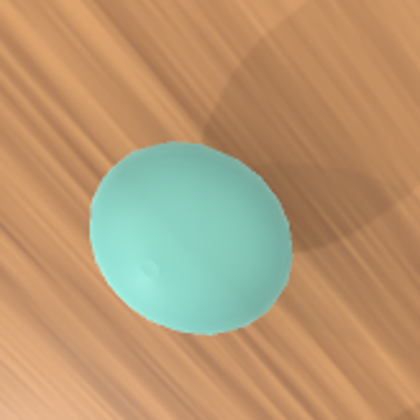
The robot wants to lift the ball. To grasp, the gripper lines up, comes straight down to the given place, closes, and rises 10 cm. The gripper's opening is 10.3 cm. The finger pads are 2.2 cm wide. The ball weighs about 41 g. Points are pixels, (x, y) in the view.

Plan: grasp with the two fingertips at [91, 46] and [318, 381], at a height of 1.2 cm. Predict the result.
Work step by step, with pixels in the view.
Way in: clear.
The fingers overlap it by 3.9 cm from their tips.
Width at the pads: 5.1 cm
Once gripped, the pads press on it head-on.
Weight: about 41 g
Center of mass: [194, 240], 0.0 cm horizontally from the middle of where it's gripped
The pads can hold that.
Answer: It's held firmly, and lifts cleanly.
